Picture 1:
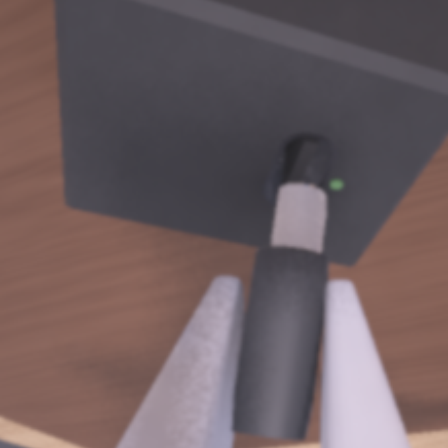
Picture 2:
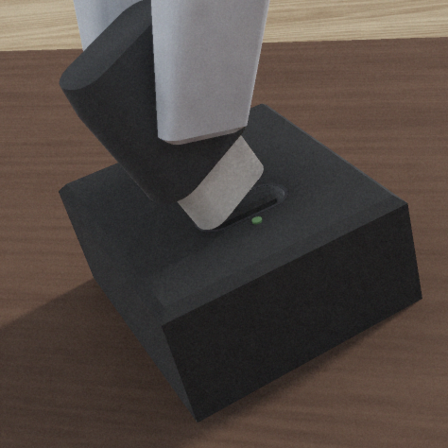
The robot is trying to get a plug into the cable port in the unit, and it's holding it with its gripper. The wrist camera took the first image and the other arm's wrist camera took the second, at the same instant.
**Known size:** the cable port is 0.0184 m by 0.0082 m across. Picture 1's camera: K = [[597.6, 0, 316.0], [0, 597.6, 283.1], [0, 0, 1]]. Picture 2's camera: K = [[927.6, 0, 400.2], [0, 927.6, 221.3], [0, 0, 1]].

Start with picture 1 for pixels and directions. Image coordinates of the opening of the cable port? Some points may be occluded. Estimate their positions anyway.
(298, 174)

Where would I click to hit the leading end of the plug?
(303, 203)

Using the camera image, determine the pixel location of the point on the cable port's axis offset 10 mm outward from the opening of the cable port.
(296, 220)

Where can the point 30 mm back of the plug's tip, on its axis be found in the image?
(279, 378)

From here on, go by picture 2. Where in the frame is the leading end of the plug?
(231, 195)

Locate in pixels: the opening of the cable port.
(241, 207)

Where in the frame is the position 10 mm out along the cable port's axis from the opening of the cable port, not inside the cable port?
(229, 164)

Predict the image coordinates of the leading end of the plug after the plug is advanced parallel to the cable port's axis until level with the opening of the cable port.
(236, 214)

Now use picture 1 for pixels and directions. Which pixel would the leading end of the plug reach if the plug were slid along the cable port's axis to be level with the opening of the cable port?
(304, 183)

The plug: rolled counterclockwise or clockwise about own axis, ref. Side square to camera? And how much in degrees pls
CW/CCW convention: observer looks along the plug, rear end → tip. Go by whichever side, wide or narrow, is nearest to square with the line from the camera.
counterclockwise, 5°

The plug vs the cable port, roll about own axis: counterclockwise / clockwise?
counterclockwise

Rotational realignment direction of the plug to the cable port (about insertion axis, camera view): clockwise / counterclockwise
clockwise

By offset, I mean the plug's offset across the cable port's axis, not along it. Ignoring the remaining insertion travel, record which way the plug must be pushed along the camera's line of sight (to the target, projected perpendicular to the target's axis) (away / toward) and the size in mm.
Toward, 2.4 mm

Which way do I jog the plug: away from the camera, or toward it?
toward

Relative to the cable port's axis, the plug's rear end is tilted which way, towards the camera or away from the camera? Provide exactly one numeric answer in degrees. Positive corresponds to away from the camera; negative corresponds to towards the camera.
18

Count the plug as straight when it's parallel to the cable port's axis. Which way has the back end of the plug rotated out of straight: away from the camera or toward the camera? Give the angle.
Away from the camera, 18°

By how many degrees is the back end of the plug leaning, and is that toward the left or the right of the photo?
4°, toward the left.

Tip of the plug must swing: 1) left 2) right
1
